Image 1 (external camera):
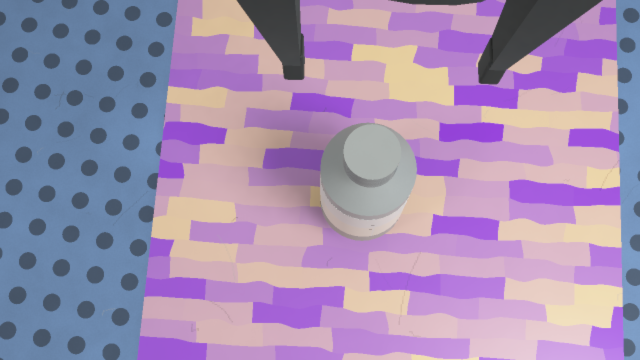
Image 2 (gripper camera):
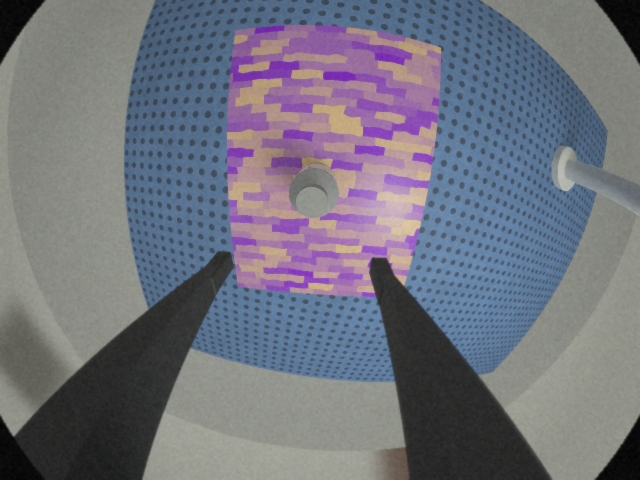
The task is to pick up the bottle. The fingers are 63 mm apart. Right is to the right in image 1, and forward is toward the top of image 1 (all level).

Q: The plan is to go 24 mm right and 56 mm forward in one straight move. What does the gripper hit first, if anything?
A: Nothing
